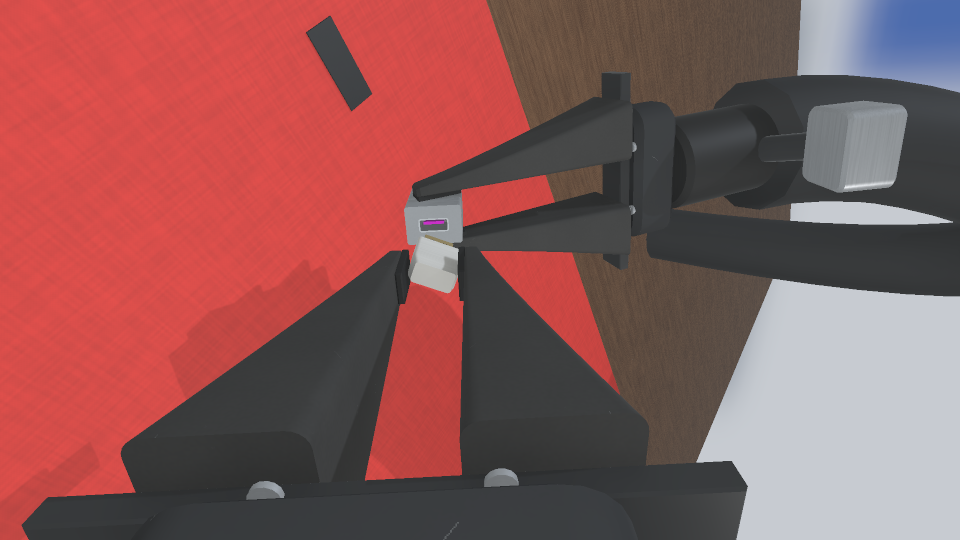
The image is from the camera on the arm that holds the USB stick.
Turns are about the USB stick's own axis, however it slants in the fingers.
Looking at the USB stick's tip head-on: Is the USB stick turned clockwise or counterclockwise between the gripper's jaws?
counterclockwise
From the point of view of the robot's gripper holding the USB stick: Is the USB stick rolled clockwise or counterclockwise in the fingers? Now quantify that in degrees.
clockwise, 23°
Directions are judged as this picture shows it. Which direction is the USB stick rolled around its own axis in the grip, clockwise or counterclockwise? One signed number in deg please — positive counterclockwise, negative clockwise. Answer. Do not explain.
-23
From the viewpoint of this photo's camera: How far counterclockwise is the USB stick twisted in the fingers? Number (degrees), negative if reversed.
-23
